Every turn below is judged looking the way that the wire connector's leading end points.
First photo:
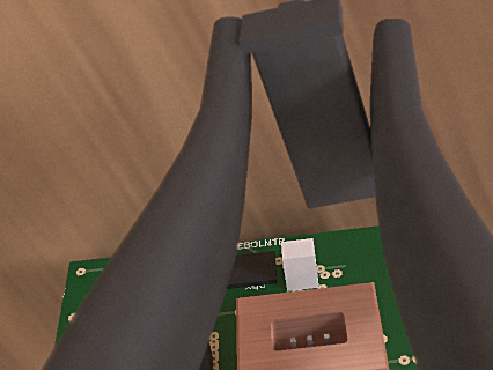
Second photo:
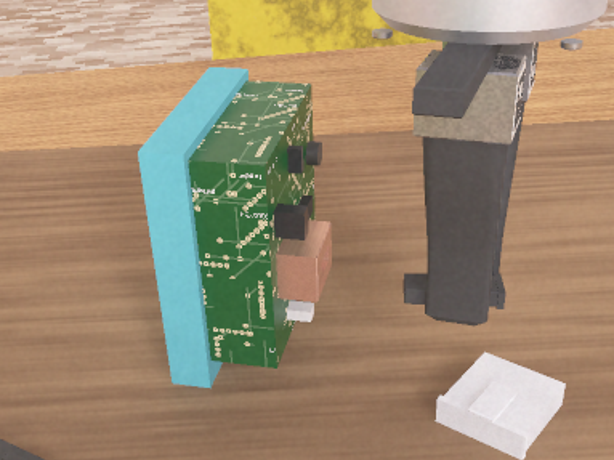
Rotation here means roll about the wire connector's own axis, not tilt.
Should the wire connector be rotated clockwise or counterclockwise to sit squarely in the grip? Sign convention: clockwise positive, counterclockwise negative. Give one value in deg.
0
